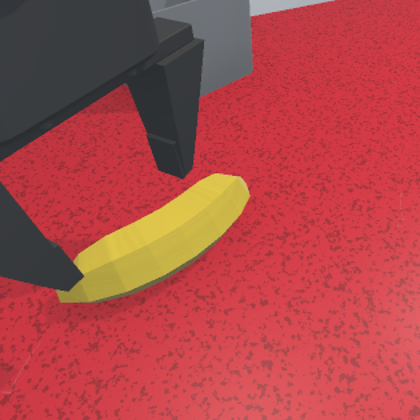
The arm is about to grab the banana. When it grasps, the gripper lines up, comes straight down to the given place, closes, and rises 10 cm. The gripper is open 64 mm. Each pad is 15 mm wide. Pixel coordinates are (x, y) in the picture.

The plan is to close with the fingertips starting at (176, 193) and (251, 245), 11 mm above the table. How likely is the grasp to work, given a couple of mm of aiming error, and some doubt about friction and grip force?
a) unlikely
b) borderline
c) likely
c
